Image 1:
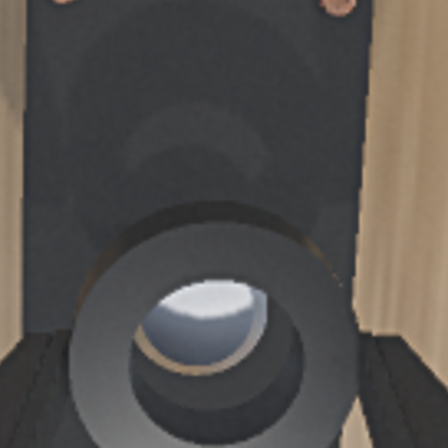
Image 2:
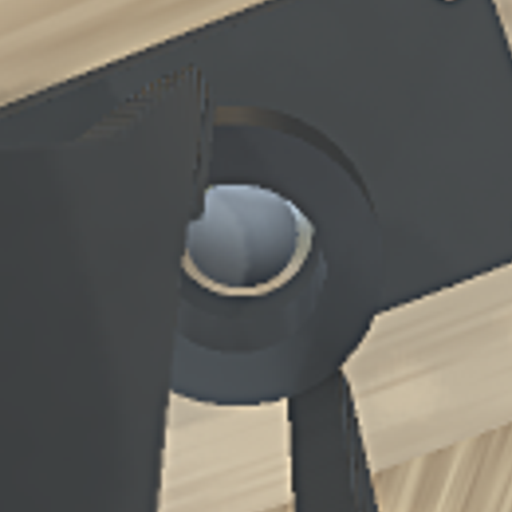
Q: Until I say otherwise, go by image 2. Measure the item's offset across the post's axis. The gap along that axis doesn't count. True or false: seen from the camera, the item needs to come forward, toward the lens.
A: False
